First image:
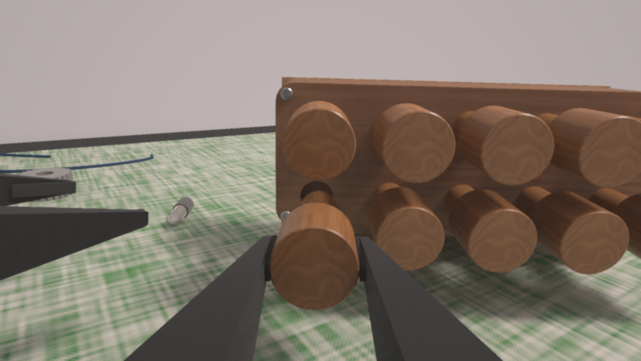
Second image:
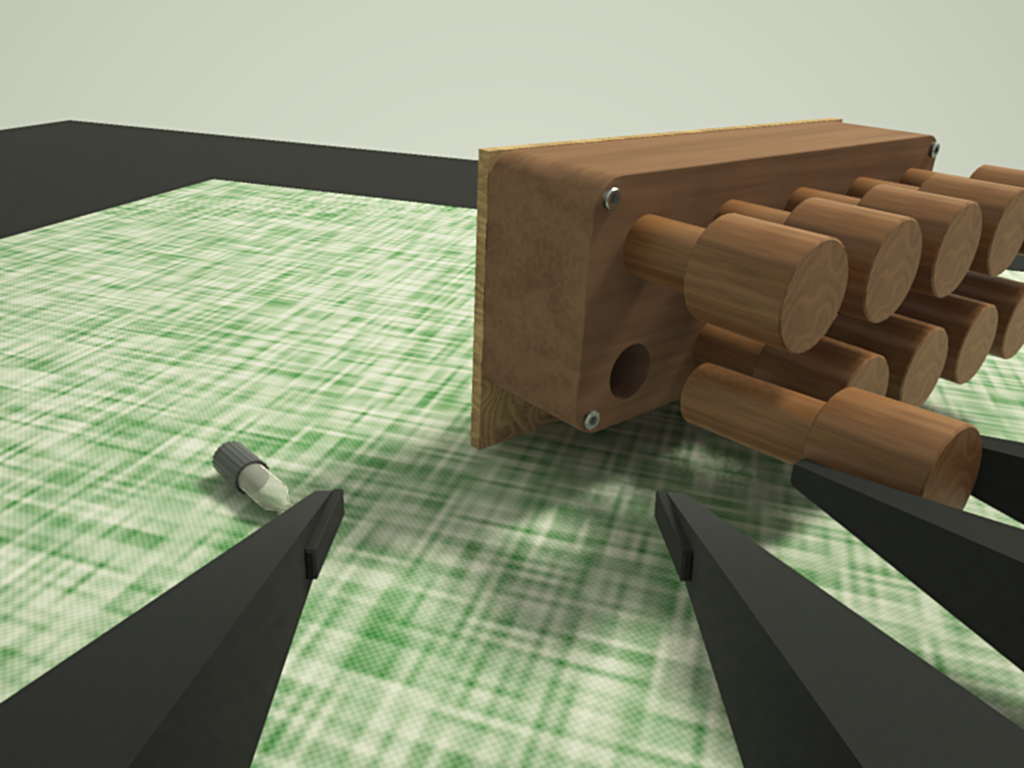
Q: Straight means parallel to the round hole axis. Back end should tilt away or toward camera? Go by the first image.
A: away
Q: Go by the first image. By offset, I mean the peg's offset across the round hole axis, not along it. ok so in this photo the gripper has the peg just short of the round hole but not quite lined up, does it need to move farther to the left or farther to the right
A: farther to the left
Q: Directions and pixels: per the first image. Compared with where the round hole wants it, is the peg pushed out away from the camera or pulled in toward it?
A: Pulled in
